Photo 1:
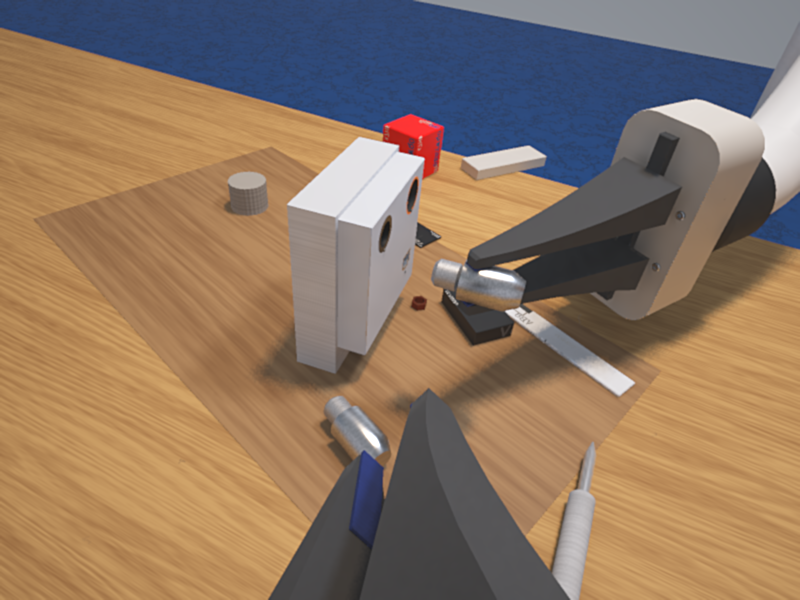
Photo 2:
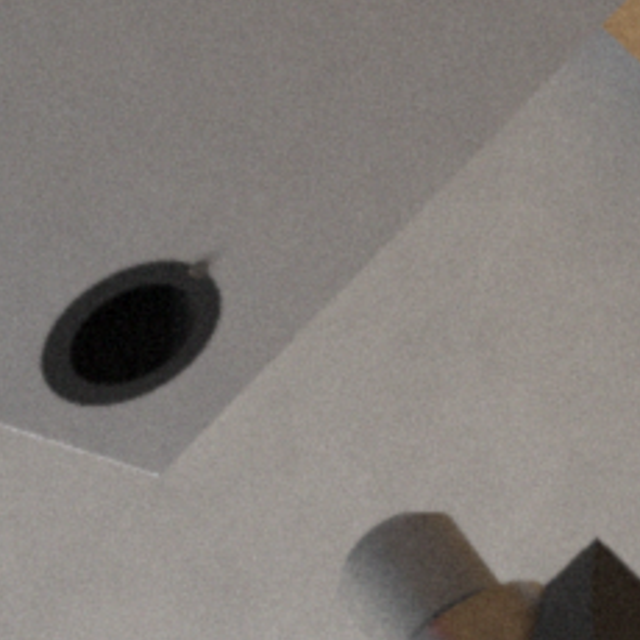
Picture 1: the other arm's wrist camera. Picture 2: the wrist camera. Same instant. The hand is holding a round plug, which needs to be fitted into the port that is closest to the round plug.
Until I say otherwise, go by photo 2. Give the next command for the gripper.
Shift the round plug 8.9 mm left and 11.6 mm closer to the camera. Then slide it straight in.
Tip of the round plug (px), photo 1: [434, 271]
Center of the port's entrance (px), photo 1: [385, 234]
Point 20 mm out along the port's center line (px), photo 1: [422, 243]
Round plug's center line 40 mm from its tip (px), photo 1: [515, 293]
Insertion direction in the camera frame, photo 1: [-0.94, -0.27, 0.21]
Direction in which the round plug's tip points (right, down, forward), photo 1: [-0.94, -0.27, 0.21]
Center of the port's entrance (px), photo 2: [133, 335]
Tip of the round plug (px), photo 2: [386, 545]
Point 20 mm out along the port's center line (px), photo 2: [223, 472]
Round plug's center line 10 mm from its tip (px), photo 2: [440, 621]
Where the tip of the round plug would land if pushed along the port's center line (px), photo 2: [242, 343]
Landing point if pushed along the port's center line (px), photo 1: [375, 255]
